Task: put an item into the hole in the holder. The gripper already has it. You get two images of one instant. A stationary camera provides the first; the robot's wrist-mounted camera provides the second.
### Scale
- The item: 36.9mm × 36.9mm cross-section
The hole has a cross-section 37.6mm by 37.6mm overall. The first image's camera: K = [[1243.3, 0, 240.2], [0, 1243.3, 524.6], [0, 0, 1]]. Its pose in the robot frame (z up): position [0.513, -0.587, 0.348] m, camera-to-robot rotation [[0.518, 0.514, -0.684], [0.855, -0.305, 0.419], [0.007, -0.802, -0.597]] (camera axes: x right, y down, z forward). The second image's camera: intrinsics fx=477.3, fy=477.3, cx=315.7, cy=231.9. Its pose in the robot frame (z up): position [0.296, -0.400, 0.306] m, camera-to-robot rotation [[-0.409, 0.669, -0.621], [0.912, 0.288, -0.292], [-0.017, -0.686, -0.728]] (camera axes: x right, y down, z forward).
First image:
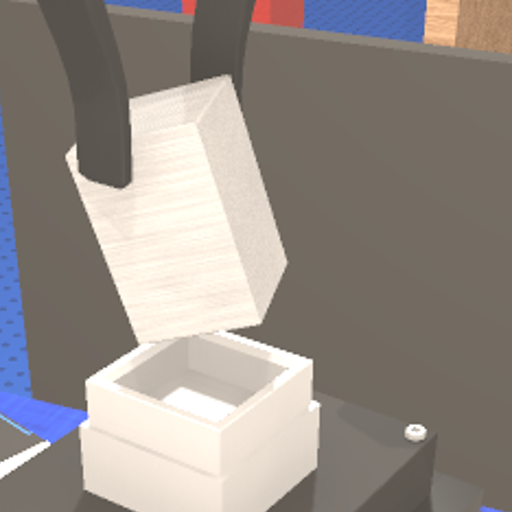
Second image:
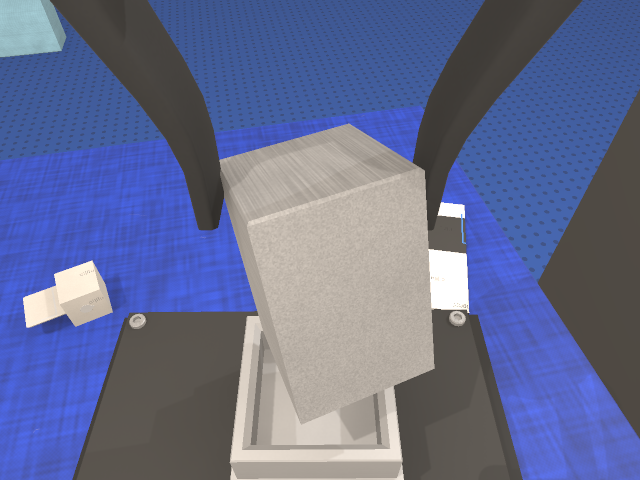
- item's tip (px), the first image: (215, 304)
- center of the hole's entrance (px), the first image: (200, 369)
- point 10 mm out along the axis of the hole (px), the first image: (200, 339)
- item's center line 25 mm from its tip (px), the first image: (187, 225)
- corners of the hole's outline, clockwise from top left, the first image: (110, 377), (187, 327), (289, 362), (215, 416)
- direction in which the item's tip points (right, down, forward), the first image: [0.30, 0.79, 0.54]
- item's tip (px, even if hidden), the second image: (341, 350)
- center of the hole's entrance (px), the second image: (316, 379)
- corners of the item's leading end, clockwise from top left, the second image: (266, 333), (371, 294), (431, 369), (303, 423)
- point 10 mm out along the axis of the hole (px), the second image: (315, 364)
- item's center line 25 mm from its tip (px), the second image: (329, 279)
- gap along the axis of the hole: 18 mm
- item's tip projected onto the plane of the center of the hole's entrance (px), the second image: (340, 379)
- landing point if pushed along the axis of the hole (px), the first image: (215, 359)
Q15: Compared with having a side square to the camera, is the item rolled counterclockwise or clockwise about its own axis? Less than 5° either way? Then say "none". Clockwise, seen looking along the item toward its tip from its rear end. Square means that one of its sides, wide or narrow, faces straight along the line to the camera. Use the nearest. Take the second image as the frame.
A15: counterclockwise
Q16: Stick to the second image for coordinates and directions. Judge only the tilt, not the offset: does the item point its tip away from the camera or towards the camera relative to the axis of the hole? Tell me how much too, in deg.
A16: 16° towards
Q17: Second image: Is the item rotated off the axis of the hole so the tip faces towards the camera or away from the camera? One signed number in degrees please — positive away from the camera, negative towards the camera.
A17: -16
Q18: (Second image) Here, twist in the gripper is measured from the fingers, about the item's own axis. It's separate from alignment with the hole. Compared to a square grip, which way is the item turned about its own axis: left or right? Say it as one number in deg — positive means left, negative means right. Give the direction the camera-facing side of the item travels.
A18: -20
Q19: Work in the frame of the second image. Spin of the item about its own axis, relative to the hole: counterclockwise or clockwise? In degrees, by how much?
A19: 21° counterclockwise
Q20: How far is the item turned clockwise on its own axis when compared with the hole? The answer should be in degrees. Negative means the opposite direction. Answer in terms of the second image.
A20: -21
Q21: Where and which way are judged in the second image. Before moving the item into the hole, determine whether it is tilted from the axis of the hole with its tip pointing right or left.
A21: right
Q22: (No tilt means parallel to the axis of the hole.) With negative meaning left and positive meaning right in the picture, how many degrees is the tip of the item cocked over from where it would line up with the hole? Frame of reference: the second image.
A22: 9°
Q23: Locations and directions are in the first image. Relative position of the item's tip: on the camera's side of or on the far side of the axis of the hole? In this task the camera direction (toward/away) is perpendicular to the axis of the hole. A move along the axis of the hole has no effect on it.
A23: far side
